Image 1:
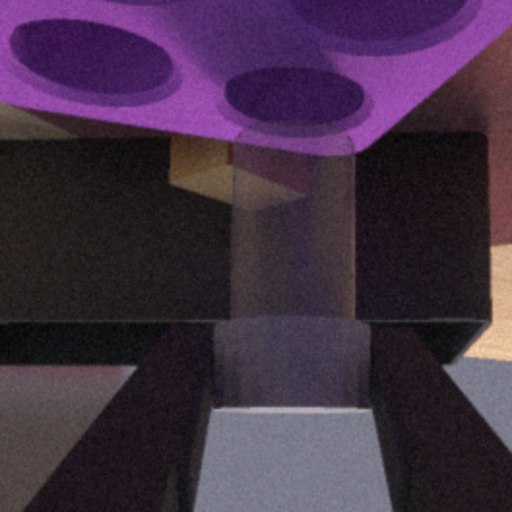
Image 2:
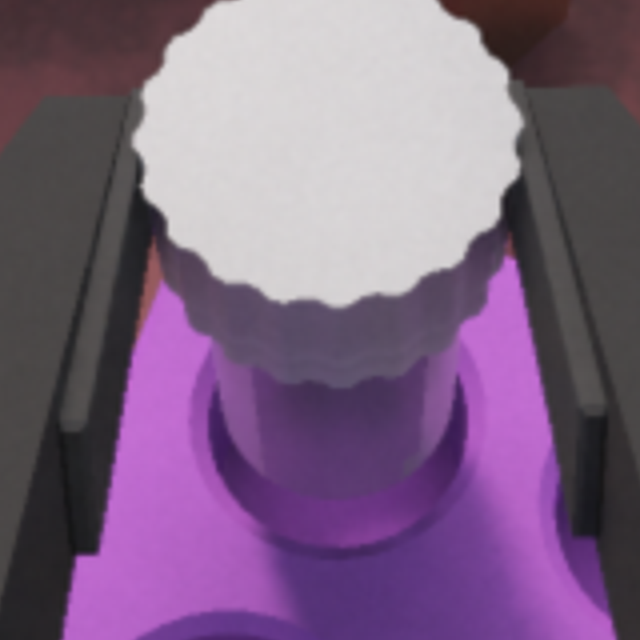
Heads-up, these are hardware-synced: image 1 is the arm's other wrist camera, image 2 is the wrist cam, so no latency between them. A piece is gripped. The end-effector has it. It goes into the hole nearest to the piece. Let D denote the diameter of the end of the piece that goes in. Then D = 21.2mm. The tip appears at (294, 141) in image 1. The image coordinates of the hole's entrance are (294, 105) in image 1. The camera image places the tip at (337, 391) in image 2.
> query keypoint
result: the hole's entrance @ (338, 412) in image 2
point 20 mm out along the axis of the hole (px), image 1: (293, 214)
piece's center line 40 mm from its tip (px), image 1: (292, 367)
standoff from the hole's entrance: 6.8 mm
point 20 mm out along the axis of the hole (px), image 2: (337, 326)
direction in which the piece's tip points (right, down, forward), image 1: [0.00, -0.99, 0.13]
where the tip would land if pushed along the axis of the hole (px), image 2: (338, 418)
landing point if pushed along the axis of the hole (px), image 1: (294, 104)
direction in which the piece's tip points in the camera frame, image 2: [-0.04, 0.51, 0.86]
